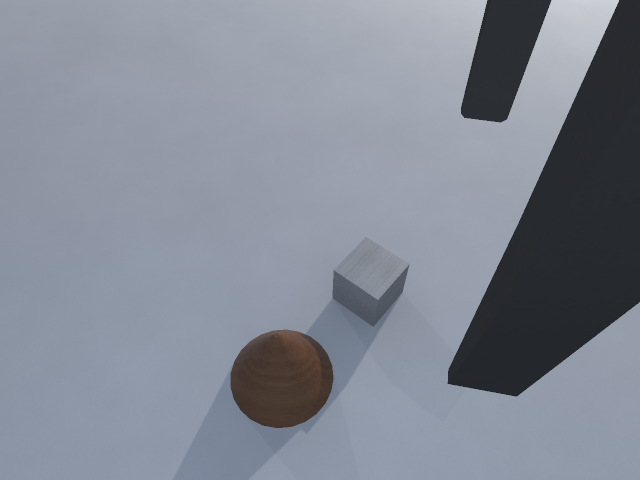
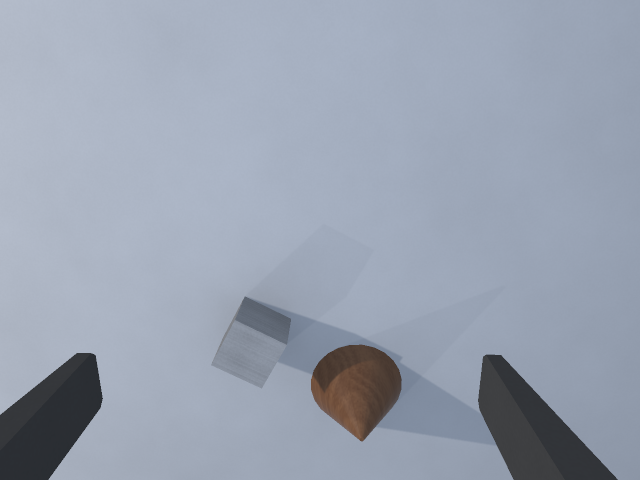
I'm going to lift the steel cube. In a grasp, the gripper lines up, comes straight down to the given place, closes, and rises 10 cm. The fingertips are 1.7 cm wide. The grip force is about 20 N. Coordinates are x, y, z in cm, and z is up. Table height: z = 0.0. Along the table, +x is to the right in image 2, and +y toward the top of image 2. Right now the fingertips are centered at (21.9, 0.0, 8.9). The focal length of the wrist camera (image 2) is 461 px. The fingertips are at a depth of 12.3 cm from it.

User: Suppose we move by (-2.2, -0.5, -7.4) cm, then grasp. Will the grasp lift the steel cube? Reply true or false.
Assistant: false
